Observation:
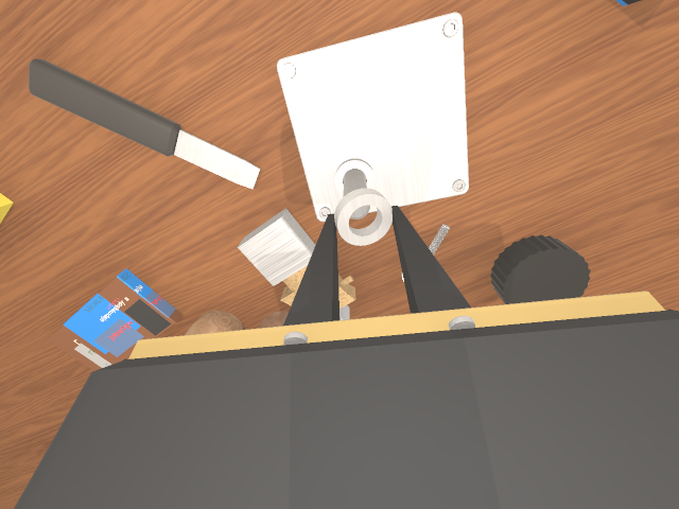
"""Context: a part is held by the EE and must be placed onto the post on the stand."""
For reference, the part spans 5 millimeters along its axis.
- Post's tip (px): (356, 207)
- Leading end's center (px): (361, 214)
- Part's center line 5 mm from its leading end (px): (365, 220)
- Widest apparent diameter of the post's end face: 22 px
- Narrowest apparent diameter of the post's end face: 20 px
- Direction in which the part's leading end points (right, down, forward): [-0.24, -0.56, 0.80]
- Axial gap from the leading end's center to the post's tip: 8.4 mm
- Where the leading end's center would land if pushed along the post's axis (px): (360, 206)
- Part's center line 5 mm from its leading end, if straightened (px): (361, 219)

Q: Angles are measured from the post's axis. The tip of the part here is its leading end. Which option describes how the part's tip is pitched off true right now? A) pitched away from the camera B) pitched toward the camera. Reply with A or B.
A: B

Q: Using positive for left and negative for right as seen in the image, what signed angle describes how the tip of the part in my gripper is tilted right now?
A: 14°

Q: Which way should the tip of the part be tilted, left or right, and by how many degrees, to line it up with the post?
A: Right, 14 degrees
